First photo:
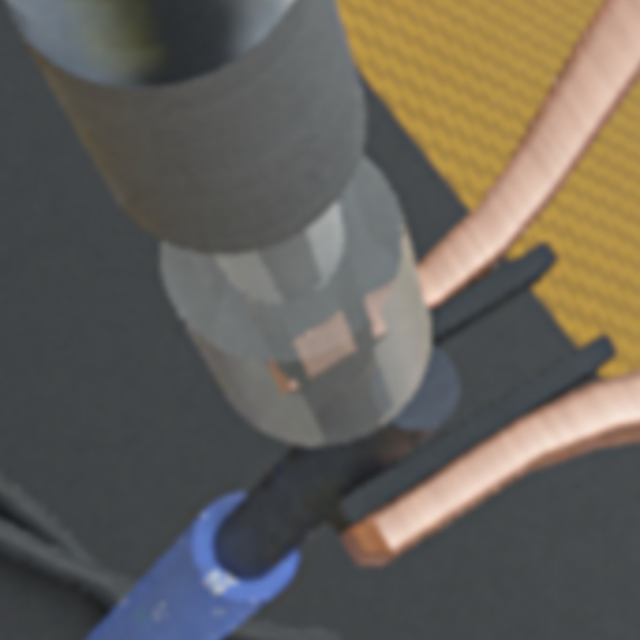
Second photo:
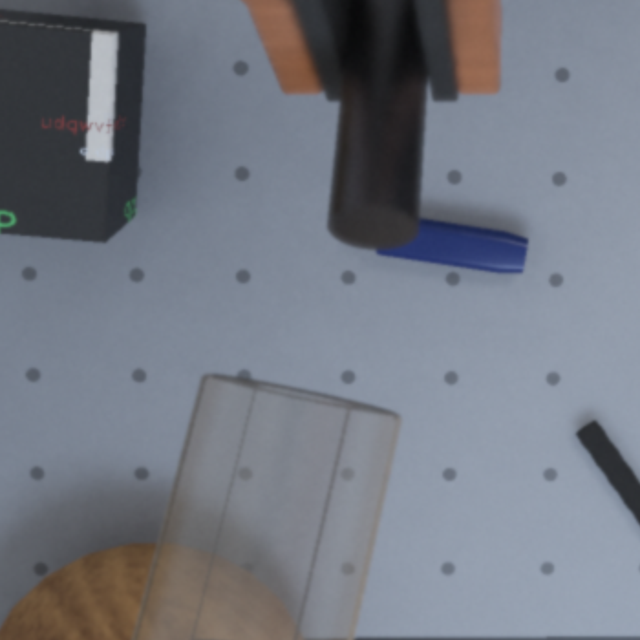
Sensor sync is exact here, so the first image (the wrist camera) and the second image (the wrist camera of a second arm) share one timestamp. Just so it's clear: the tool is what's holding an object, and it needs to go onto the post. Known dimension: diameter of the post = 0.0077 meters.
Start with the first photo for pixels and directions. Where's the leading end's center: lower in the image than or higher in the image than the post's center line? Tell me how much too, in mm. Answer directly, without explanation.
0.1 mm higher
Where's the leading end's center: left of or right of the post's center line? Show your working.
Leading end at [321, 338], post at [415, 385]
Gap along the axis ≈ 11.4 mm
Pushed straight on, it lands at [290, 374]
Its miss has a component of 125.7 px left
Scale that way ≈ 11.65 px/mm
Offset = 125.7 / 11.65 = 10.8 mm
=> Left
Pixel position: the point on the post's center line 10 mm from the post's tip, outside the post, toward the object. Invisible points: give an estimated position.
[447, 354]
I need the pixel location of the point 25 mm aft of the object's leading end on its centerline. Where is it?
[280, 241]
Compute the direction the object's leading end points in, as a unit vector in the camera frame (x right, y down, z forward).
[0.08, 0.43, 0.90]
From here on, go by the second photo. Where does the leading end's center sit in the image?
[303, 395]
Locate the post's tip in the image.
[373, 228]
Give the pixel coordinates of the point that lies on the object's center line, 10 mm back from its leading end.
[274, 513]
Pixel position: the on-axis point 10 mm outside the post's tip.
[364, 336]
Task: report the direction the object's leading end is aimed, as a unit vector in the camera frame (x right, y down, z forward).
[0.19, -0.94, 0.27]
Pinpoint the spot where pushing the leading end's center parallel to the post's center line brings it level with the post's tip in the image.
[316, 275]
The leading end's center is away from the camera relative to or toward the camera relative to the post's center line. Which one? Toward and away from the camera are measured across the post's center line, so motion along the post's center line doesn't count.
Away
